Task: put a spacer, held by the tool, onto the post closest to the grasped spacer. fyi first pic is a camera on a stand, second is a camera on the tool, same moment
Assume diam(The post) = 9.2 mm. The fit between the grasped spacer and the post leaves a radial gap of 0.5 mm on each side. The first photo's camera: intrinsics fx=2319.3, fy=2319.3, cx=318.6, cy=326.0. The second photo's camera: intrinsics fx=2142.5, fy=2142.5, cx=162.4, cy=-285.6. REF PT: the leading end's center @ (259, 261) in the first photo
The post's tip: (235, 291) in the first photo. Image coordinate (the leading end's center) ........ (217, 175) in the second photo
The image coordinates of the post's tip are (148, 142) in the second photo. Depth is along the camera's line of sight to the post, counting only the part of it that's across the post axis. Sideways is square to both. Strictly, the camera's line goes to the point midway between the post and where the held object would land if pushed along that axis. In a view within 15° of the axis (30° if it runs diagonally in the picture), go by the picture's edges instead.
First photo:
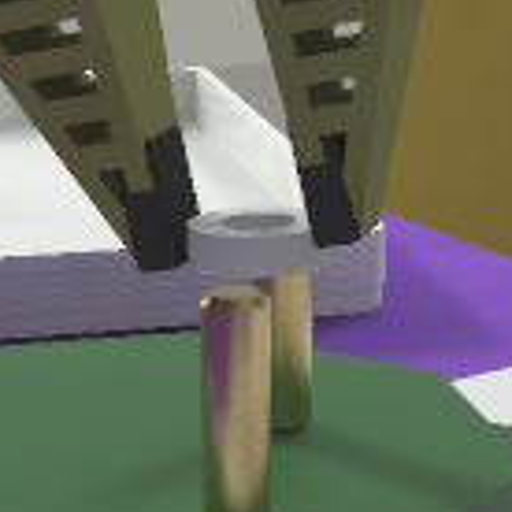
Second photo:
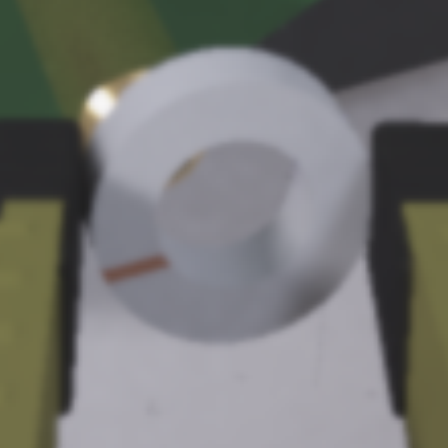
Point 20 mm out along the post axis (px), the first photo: (233, 140)
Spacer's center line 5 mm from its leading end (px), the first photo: (258, 223)
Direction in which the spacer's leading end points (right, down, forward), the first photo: [0.02, 0.97, 0.26]
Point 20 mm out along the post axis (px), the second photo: (223, 305)
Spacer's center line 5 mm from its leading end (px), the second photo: (234, 213)
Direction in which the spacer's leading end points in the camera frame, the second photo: [-0.19, -0.26, 0.95]
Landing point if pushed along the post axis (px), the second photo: (200, 142)
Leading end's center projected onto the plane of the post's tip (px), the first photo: (259, 295)
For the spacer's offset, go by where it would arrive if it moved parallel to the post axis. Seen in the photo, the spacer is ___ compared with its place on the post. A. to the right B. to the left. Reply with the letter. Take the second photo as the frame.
A
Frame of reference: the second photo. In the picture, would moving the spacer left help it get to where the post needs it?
Yes
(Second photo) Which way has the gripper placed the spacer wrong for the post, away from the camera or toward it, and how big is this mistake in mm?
Away from the camera, 1.8 mm.
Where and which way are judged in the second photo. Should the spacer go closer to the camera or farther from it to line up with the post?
Closer
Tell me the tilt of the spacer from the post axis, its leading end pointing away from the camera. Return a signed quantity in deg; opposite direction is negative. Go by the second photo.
2.2
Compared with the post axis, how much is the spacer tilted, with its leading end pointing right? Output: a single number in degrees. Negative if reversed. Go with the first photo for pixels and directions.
1.5
